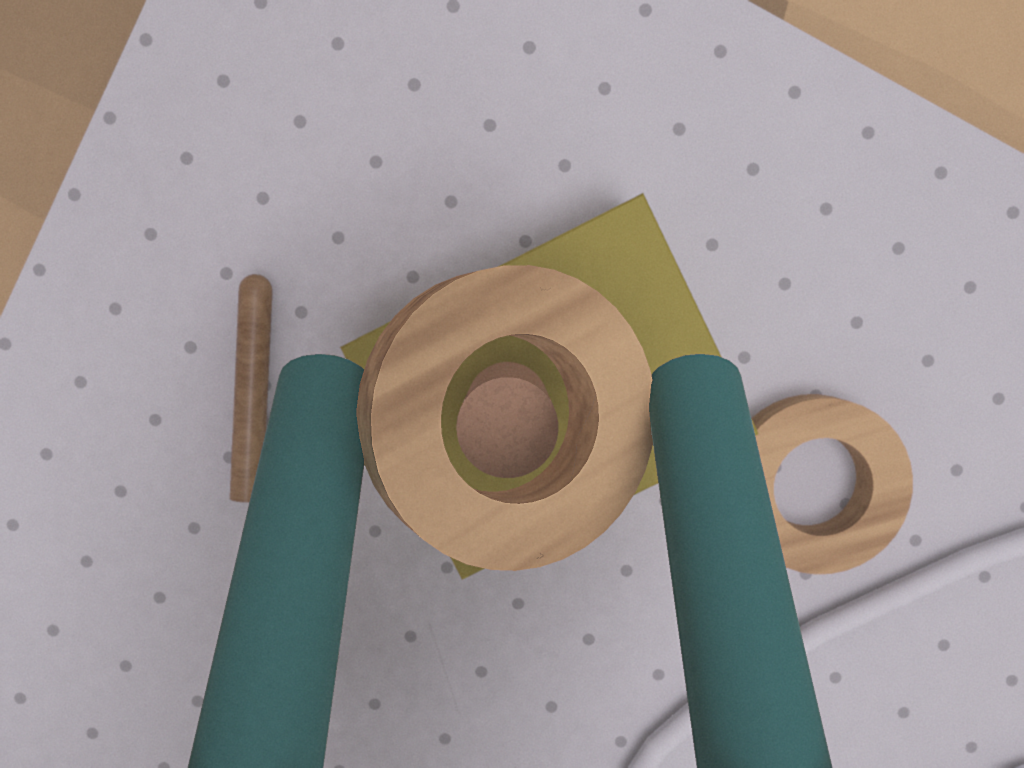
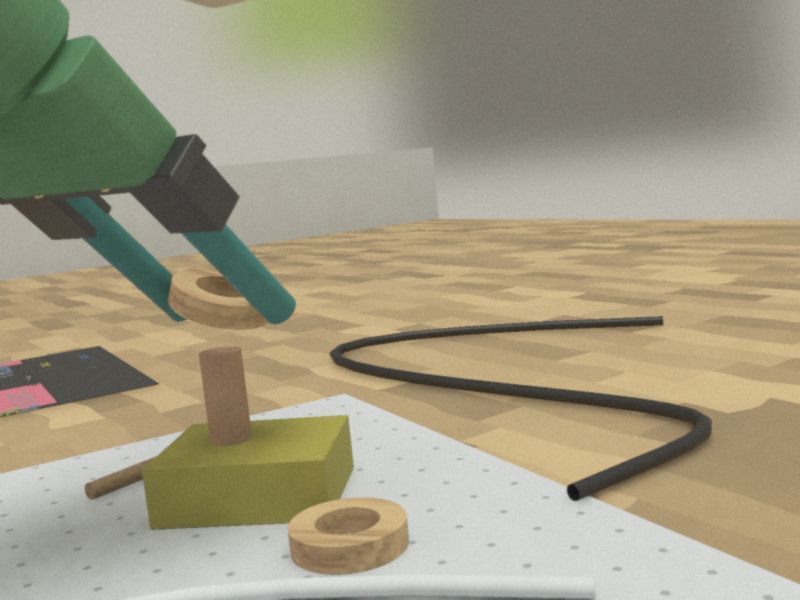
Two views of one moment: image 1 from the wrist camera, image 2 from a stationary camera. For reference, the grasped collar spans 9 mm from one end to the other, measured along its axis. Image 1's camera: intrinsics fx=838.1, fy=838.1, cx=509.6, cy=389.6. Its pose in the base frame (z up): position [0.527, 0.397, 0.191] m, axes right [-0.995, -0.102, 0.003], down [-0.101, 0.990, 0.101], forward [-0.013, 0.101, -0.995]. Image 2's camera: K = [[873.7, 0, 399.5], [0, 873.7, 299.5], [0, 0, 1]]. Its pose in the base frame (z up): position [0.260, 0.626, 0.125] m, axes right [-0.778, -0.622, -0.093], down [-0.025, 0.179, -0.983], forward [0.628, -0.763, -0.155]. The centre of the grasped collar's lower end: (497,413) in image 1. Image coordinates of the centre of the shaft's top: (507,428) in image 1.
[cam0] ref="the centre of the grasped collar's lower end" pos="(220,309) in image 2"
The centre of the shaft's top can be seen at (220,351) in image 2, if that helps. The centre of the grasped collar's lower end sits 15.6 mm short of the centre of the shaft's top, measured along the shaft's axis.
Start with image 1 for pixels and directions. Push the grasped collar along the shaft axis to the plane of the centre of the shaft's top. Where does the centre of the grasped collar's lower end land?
(498,400)

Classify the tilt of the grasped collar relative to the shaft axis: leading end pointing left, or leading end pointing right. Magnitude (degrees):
21° left

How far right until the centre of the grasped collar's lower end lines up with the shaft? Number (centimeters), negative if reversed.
0.14

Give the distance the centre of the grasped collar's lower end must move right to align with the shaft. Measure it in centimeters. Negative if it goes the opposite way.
0.14

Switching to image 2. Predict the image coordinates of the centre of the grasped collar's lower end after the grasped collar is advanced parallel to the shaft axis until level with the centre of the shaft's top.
(225,348)

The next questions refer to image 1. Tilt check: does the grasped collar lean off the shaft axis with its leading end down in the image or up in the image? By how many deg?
2° down

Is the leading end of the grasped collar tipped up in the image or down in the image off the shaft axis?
down

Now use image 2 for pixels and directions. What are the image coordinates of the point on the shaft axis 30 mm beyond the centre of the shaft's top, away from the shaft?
(210,274)

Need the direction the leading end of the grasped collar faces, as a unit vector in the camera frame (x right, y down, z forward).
[-0.24, 0.92, 0.31]

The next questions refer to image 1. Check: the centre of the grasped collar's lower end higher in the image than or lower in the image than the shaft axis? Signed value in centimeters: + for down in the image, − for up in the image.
-0.44

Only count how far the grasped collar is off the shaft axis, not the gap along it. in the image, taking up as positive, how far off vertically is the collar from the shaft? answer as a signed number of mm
+4.4 mm

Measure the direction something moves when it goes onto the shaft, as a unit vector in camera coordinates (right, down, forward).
[0.00, -0.10, 0.99]

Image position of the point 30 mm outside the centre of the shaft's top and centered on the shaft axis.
(507,463)

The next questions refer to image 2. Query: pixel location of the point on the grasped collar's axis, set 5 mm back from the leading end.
(222,297)

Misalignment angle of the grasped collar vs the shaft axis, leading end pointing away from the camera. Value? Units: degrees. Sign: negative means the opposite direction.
14

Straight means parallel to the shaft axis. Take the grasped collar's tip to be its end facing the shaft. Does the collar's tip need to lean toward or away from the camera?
It needs to lean toward the camera.
